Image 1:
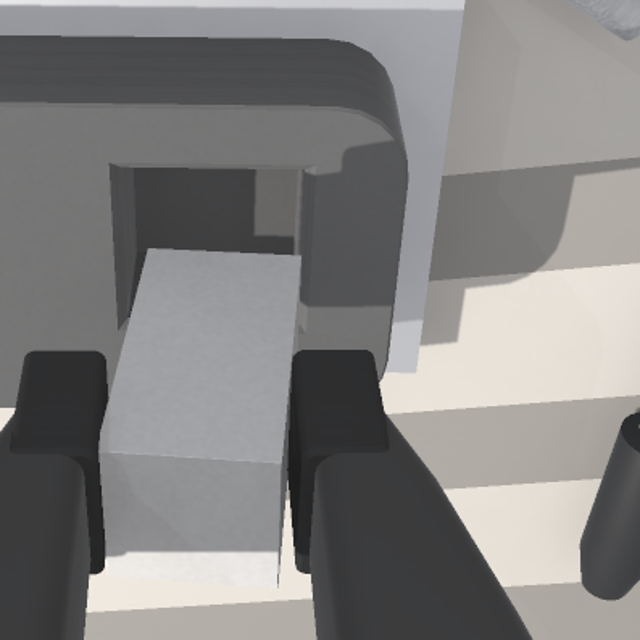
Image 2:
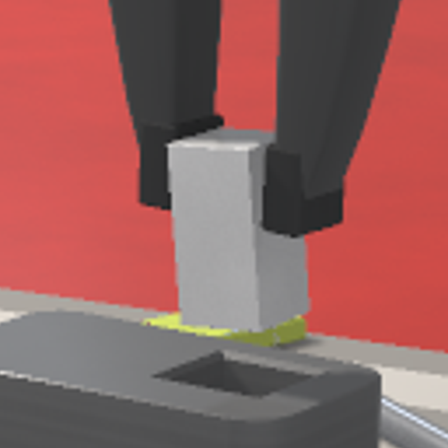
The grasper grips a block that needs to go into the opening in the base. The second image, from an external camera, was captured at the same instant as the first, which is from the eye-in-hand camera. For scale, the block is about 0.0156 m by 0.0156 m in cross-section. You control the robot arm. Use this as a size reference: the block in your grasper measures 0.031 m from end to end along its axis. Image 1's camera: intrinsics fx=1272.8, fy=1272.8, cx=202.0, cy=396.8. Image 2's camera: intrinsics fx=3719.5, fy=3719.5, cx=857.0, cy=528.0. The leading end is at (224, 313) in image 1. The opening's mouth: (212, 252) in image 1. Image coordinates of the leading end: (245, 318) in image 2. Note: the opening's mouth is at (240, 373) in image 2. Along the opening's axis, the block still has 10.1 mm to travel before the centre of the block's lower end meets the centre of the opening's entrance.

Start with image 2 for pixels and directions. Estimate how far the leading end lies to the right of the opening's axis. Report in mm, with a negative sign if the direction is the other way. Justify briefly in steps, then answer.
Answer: Leading end at (245, 318), opening at (240, 373)
Gap along the axis ≈ 10.1 mm
Pushed straight in, it lands at (244, 376)
Its miss has a component of 4.1 px to the right
Scale that way ≈ 5.98 px/mm
Offset = 4.1 / 5.98 = 0.7 mm
Final answer: 0.7

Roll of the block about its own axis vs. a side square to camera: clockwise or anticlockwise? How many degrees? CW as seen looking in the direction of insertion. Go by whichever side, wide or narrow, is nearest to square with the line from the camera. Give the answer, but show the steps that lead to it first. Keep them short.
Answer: Across its leading end, its midline runs from (206, 315) to (285, 322)
Square to the camera, that would run from (198, 321) to (292, 315)
So it's rolled about 33° clockwise
Final answer: clockwise, 33°

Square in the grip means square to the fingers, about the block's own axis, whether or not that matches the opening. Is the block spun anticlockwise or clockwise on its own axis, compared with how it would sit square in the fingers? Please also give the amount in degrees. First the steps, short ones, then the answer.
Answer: Across its leading end, its midline runs from (206, 315) to (285, 322)
Square in the fingers, that would run from (206, 314) to (284, 322)
So it's rolled about 1° anticlockwise
Final answer: anticlockwise, 1°

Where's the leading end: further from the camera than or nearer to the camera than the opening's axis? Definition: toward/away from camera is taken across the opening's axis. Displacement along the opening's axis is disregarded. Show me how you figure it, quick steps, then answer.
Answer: Image 2: leading end at (245, 318), opening at (240, 373)
Image 1: leading end at (224, 313), opening at (212, 252)
Let g be the gap along the axis, d the offset away from image 2's camera, and s the offset to the right in image 2
s ≈ 0.7 mm
In image 2 it looks 9.2 mm out along the axis: 0.96 g + 0.27 d = 9.2
In image 1 it looks 6.4 mm out along the axis: 0.54 g - 0.69 d - 0.48 s = 6.4
Solving: g = 10.1 mm, d = -1.9 mm
Final answer: nearer

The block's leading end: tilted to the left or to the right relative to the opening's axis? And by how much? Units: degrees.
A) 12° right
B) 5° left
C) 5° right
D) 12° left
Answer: C

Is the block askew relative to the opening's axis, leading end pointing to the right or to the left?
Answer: right
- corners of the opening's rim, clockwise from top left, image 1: (120, 172), (305, 174), (296, 325), (127, 322)
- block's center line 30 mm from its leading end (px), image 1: (191, 516)
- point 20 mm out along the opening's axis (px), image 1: (207, 361)
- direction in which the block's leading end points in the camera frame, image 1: [0.11, -0.64, 0.76]
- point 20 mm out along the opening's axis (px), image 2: (242, 258)
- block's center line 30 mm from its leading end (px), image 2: (233, 142)
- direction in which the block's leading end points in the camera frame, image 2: [0.02, 0.96, 0.29]
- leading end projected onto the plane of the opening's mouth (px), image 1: (226, 261)

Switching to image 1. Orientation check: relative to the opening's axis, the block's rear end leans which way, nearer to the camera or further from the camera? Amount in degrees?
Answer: further, 1°
